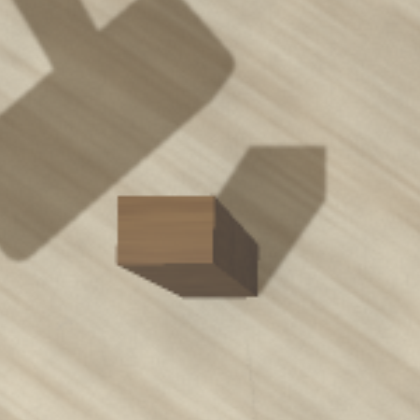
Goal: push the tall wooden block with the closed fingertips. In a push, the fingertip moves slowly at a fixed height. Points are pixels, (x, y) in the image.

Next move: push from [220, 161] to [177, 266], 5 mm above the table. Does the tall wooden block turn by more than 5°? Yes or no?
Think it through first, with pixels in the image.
In the image, it goes mostly down.
The center of mass is at [196, 253]. Projected to the push's height, it's at [218, 269].
The push's line passes left of the center of mass.
Pushing down, left of the center of mass, turns it counterclockwise.
Answer: Yes
